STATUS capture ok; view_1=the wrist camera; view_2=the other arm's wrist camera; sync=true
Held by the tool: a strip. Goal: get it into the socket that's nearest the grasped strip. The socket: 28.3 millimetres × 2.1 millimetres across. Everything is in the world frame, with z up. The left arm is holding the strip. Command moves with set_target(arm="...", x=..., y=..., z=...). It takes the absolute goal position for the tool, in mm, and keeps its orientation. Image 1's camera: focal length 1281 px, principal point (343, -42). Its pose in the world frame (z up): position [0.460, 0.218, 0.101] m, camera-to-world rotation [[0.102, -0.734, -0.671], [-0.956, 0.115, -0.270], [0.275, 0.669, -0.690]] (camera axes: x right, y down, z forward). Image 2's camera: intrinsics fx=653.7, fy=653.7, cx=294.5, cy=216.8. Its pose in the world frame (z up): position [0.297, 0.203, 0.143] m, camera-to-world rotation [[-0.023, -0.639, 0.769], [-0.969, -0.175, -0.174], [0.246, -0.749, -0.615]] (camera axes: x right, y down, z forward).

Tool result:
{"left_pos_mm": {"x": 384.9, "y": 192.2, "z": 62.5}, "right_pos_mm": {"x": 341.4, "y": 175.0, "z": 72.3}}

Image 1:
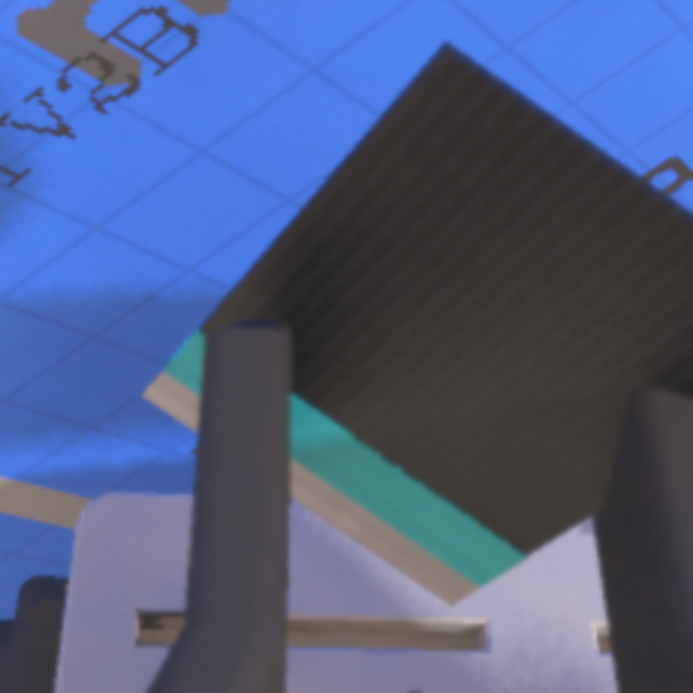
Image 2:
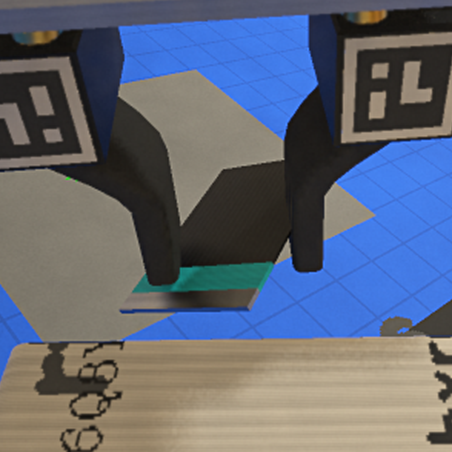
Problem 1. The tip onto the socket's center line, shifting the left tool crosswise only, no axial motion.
set_target(arm="left", x=384.7, y=190.3, z=66.6)
